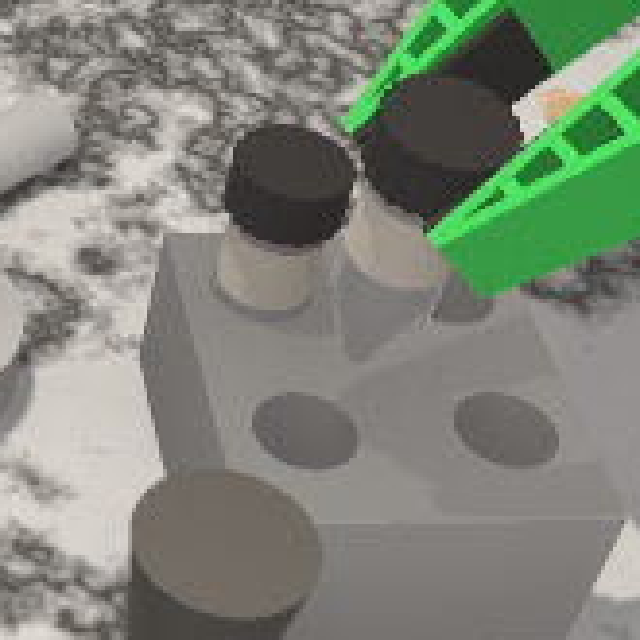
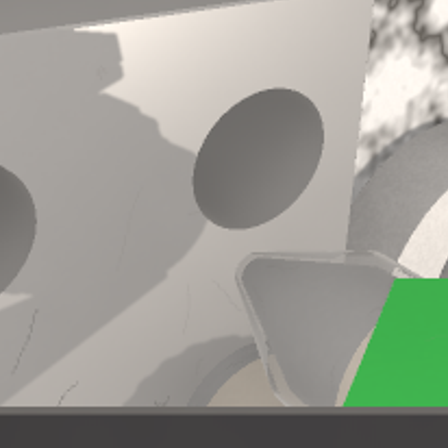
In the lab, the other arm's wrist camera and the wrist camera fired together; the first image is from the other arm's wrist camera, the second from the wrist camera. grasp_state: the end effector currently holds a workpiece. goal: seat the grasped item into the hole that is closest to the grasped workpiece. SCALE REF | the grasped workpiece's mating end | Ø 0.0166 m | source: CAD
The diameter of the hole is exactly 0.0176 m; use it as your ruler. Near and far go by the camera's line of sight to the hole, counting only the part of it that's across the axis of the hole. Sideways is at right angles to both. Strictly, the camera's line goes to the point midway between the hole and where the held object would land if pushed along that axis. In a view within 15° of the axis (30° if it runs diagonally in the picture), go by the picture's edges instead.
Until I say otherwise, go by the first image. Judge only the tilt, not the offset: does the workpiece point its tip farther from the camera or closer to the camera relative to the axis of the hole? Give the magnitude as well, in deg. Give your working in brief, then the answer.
If it were straight, the workpiece would be seen about 50° from end-on
It's seen about 45° from end-on
Its rear end leans 50 - 45 = 5° closer to the camera, so its tip points farther from the camera
Final answer: Farther, 5°
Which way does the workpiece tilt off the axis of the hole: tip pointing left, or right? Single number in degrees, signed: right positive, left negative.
-3
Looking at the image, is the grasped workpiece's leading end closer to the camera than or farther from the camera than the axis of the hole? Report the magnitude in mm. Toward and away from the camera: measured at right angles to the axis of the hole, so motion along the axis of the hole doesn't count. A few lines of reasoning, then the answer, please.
The first image: tip at (355, 357), hole at (305, 430)
The second image: tip at (252, 270), hole at (261, 159)
Let g be the gap along the axis, d the offset away from the first image's camera, and s the offset to the right in the first image
s ≈ 4.0 mm
In the first image it looks 13.7 mm out along the axis: 0.73 g + 0.68 d - 0.01 s = 13.7
In the second image it looks 9.9 mm across the axis (down is positive): 0.96 d + 0.27 s = 9.9
Solving: g = 10.3 mm, d = 9.2 mm
Final answer: Farther, 9.2 mm
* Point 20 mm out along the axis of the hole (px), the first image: (333, 340)
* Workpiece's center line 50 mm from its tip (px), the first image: (449, 124)
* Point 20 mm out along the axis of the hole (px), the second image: (373, 238)
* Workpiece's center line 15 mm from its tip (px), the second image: (340, 331)
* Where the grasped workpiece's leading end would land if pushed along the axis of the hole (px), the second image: (200, 227)
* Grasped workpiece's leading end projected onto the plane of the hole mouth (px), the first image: (340, 402)
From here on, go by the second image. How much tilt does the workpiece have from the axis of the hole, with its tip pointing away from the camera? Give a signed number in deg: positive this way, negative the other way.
4
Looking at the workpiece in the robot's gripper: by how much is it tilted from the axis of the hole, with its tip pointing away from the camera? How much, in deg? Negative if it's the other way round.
4
